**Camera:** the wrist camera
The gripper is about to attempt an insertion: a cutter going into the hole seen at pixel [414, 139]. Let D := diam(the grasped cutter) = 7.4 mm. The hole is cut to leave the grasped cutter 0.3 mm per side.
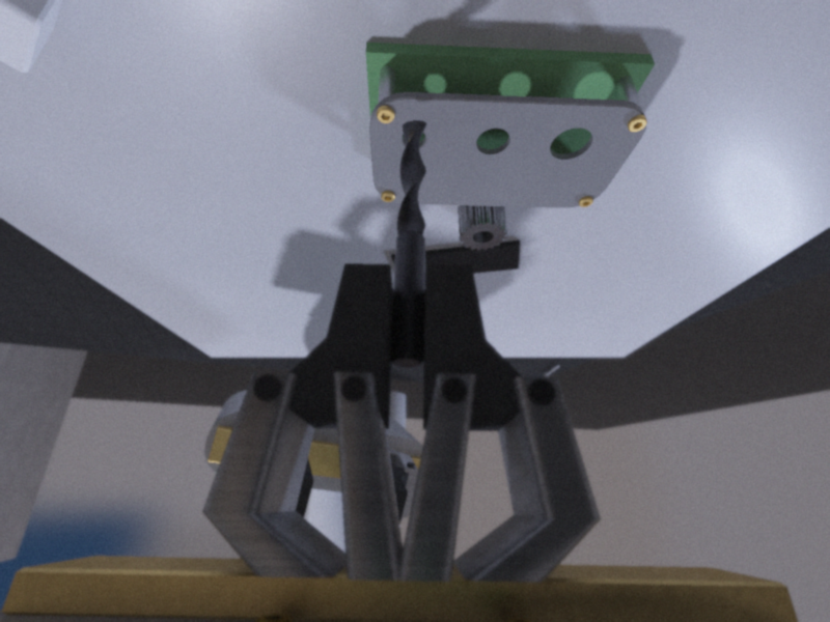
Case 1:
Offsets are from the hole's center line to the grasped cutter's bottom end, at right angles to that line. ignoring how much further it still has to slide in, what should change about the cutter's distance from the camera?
make it farther
